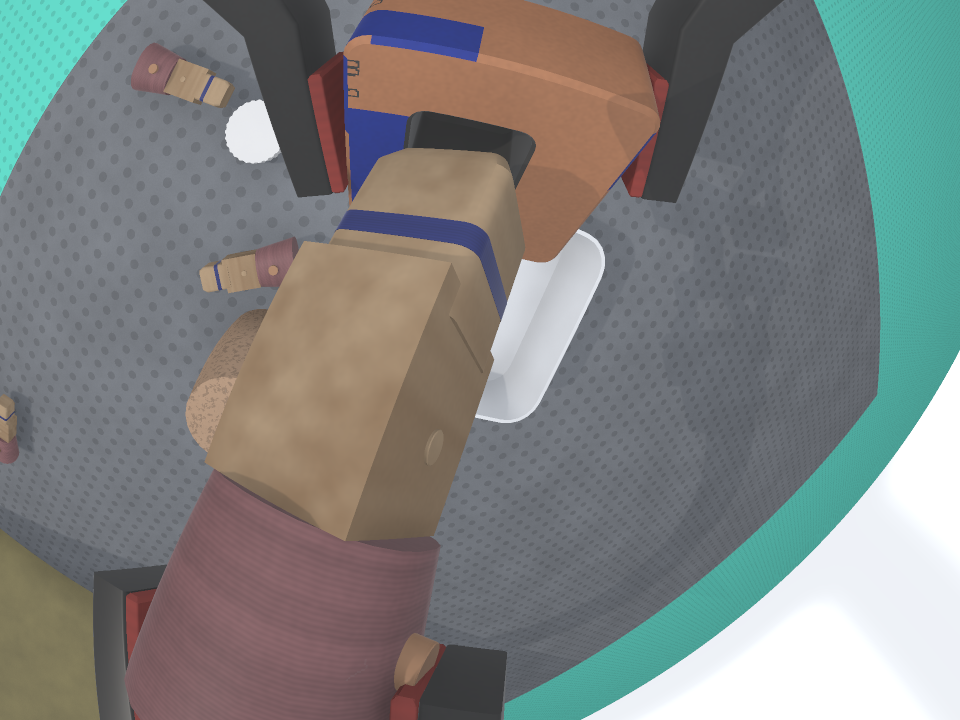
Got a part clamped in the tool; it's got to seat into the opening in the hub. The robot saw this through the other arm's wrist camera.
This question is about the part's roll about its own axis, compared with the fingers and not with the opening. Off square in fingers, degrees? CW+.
-6.2°
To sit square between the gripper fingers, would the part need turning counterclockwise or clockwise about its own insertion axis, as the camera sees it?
Clockwise
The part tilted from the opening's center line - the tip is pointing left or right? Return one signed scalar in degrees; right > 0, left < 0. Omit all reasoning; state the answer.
12.5
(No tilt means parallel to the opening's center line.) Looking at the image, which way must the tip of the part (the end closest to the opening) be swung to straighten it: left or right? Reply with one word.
left
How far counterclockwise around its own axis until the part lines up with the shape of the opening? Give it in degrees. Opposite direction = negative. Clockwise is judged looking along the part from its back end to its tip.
-24.3
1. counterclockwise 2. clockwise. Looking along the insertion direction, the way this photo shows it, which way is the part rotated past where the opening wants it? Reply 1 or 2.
1
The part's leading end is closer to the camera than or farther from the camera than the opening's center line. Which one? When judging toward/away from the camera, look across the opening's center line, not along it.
Closer
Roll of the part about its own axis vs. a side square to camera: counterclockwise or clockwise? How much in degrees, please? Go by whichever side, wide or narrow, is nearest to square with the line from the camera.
Counterclockwise, 29.0°
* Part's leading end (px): (462, 188)
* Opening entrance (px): (463, 162)
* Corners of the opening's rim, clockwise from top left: (412, 111), (536, 138), (503, 206), (402, 186)
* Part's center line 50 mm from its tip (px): (297, 611)
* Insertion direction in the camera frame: [0.10, -0.95, 0.28]
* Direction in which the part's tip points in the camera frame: [0.32, -0.90, 0.29]
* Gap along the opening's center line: 9.5 mm
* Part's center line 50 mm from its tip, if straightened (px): (404, 641)
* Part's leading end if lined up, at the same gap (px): (454, 215)
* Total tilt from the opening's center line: 12.6°
